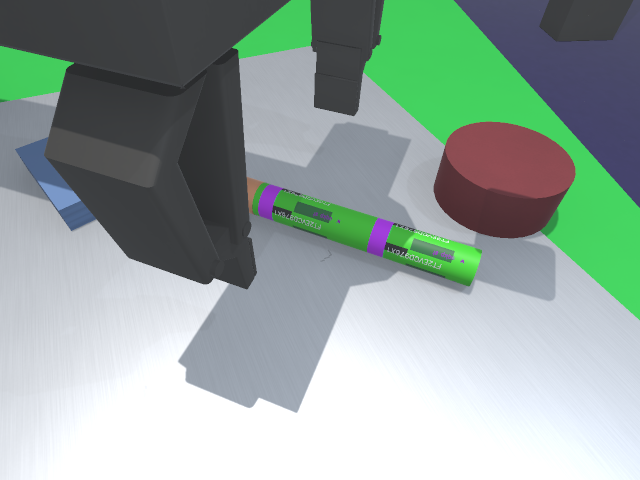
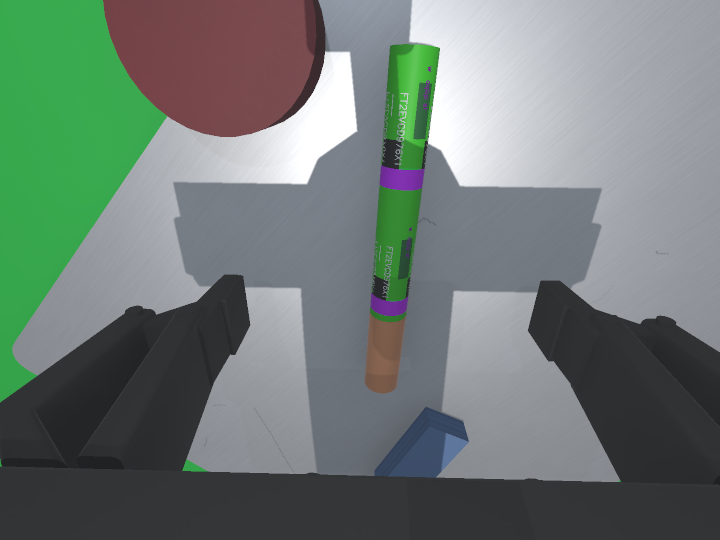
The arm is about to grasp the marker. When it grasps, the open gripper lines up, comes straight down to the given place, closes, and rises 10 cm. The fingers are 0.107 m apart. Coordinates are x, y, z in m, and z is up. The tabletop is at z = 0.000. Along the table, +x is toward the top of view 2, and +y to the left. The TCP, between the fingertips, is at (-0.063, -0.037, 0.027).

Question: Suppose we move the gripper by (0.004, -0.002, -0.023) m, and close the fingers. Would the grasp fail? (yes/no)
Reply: no

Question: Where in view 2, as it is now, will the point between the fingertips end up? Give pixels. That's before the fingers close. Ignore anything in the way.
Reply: (392, 267)

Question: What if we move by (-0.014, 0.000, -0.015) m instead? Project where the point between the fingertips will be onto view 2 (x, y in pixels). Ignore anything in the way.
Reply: (386, 312)
